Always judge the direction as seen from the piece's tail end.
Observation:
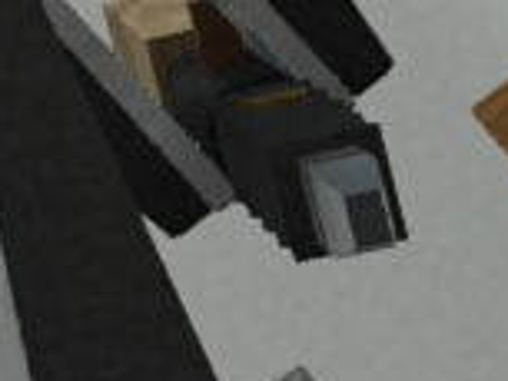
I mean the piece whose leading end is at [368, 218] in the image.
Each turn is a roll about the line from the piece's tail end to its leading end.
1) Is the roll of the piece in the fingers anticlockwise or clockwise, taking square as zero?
Anticlockwise
